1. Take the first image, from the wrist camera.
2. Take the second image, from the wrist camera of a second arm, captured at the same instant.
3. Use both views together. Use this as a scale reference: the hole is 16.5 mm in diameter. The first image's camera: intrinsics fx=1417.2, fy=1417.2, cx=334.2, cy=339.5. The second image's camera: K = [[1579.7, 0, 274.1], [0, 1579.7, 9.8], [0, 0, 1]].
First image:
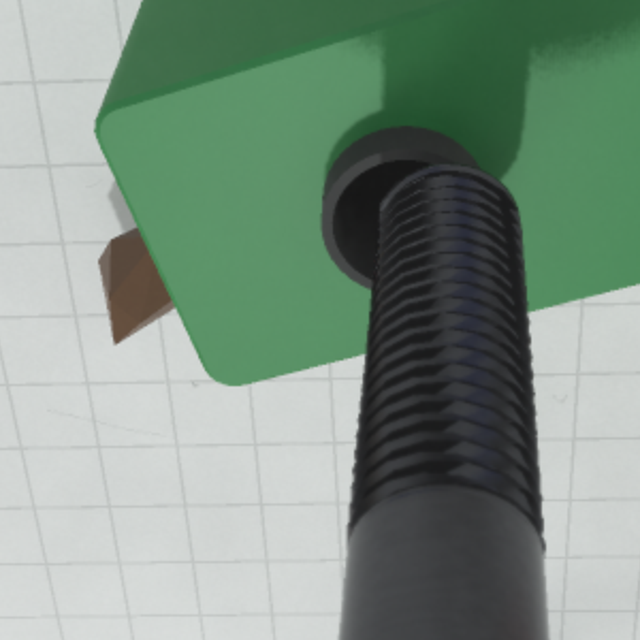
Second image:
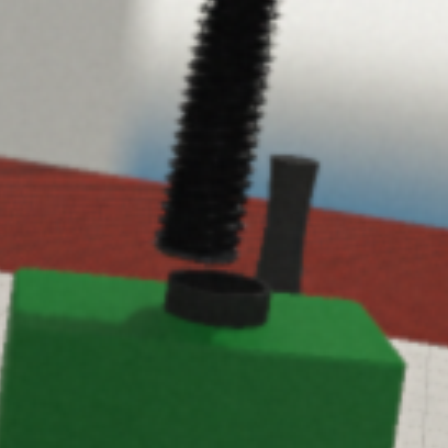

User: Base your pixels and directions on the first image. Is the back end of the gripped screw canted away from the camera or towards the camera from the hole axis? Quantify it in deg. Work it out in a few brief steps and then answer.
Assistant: Tip at (449, 224)
50 mm back along its center line: (445, 542)
If it were straight, that would be at (472, 536)
The difference has a component of 6.2 px away from the camera
At about 9.38 px/mm, that's 6.2 / 9.38 = 0.7 mm
Its back end leans asin(0.7 / 50) = 1° that way, so its tip points towards the camera
So: Away, 1 degree

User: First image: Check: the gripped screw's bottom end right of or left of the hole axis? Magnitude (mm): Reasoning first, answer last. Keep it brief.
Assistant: Tip at (449, 224), hole at (405, 225)
Gap along the axis ≈ 5.0 mm
Pushed straight in, it lands at (447, 201)
Its miss has a component of 43.7 px right
Scale that way ≈ 8.94 px/mm
Offset = 43.7 / 8.94 = 4.9 mm
So: Right, 4.9 mm

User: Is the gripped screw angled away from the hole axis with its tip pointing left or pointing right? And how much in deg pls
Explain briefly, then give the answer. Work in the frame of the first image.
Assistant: Tip at (449, 224)
50 mm back along its center line: (445, 542)
If it were straight, that would be at (472, 536)
The difference has a component of 27.4 px left
At about 12.6 px/mm, that's 27.4 / 12.6 = 2.2 mm
Its back end leans asin(2.2 / 50) = 3° that way, so its tip points right
So: Right, 3 degrees

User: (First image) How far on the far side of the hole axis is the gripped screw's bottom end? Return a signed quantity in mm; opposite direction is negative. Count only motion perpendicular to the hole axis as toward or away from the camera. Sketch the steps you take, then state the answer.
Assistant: The first image: tip at (449, 224), hole at (405, 225)
The second image: tip at (195, 253), hole at (220, 282)
Let g be the gap along the axis, d the offset away from the first image's camera, and s the offset to the right in the first image
s ≈ 4.9 mm
In the first image it looks 0.0 mm out along the axis: 0.5 g + 0.87 d - 0.03 s = 0.0
In the second image it looks 4.3 mm out along the axis: 0.97 g + 0.24 d + 0.02 s = 4.3
Solving: g = 5.0 mm, d = -2.7 mm
So: -2.7
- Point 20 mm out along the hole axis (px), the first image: (407, 323)
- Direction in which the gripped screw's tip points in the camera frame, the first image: [0.07, -0.58, 0.81]
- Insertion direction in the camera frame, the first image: [0.03, -0.56, 0.83]
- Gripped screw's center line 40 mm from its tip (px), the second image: (236, 34)
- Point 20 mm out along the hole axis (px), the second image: (235, 173)
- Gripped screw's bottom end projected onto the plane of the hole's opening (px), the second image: (191, 281)

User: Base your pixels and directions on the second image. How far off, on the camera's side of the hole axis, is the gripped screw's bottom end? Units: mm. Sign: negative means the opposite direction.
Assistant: 2.3

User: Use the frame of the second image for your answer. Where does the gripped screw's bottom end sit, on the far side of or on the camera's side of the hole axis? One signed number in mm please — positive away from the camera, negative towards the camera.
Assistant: -2.3

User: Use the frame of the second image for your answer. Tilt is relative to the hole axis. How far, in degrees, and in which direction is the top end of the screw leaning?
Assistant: 3° to the right

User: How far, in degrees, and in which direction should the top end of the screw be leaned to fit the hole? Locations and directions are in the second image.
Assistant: 3° to the left
